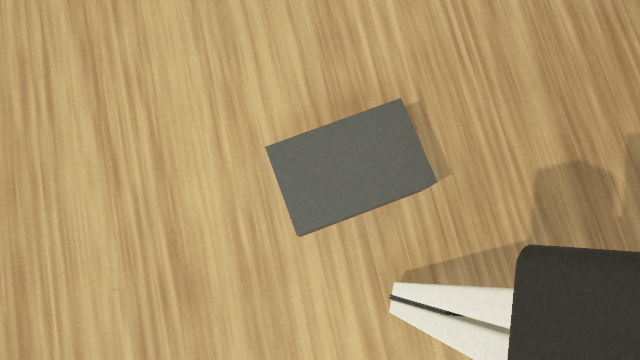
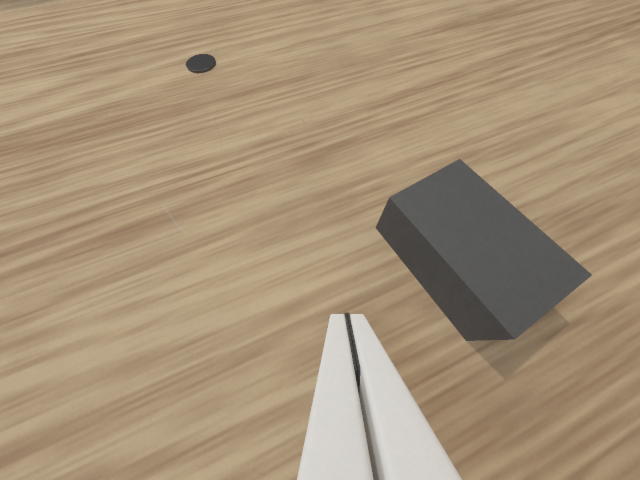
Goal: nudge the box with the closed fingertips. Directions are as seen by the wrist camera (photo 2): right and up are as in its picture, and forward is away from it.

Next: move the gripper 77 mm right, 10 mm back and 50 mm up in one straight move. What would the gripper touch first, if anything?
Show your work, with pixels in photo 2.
Path of the gripper's tip: [346, 327] to [559, 201]
Height above the table: 8 mm to 38 mm
After 37 mm, a finger hits the box at [447, 266].
Answer: The box

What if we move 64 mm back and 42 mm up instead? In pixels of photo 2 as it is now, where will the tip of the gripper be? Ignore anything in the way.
[398, 190]

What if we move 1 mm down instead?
[346, 329]
